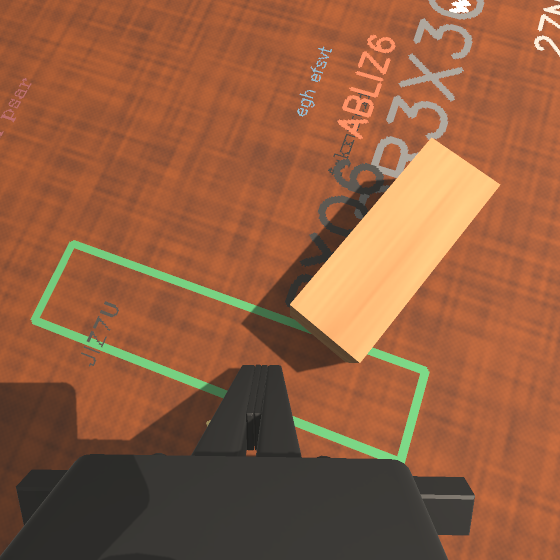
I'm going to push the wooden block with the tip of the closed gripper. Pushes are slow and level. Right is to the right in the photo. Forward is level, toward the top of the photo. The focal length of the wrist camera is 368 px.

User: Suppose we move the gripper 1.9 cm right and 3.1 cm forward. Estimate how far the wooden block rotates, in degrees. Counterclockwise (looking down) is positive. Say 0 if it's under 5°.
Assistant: -9

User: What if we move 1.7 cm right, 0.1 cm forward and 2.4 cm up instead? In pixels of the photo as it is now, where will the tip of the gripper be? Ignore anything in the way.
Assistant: [314, 380]

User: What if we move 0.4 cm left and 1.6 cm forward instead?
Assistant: [250, 333]

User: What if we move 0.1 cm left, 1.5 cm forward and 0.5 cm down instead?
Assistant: [260, 337]

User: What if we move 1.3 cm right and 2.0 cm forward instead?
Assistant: [298, 324]
